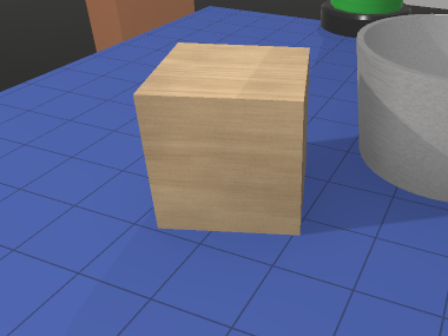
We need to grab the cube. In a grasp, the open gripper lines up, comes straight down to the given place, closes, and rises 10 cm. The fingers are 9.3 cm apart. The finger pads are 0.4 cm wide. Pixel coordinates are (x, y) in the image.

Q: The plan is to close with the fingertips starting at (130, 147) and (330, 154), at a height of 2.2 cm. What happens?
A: It's held firmly, and lifts cleanly.
